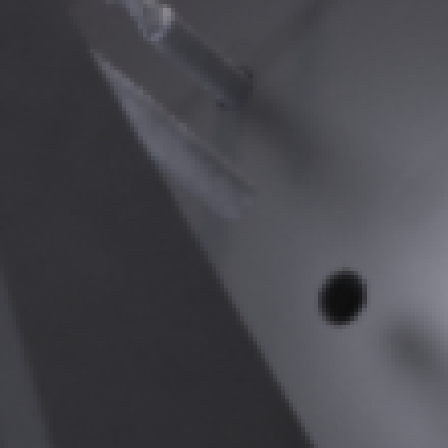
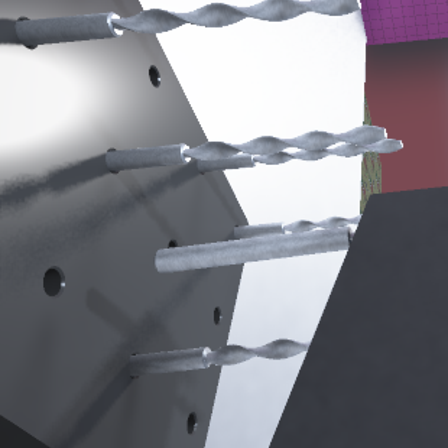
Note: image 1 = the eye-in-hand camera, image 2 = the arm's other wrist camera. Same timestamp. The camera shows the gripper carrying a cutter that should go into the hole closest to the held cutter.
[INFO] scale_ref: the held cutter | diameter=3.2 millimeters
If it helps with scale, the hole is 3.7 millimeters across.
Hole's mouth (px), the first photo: (342, 297)
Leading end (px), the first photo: (238, 199)
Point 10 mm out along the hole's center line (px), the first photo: (267, 240)
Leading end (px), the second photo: (158, 261)
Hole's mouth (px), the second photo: (54, 282)
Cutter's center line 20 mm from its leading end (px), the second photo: (307, 243)
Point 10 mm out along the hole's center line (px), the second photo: (131, 273)
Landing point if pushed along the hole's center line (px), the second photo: (61, 272)
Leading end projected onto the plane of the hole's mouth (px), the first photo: (335, 274)

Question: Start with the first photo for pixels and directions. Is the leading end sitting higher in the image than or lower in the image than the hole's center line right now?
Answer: Higher

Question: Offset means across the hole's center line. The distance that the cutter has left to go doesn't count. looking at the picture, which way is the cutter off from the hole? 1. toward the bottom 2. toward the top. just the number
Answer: 2

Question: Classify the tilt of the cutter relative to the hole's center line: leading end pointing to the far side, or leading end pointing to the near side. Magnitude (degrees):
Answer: Near side, 1°

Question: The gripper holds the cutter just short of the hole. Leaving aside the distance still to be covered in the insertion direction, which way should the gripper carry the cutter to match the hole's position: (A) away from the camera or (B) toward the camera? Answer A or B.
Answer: B

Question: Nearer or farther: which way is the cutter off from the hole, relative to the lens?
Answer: Farther

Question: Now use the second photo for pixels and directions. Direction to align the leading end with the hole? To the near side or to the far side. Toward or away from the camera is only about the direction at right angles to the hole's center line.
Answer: Near side

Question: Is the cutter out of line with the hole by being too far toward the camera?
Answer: No
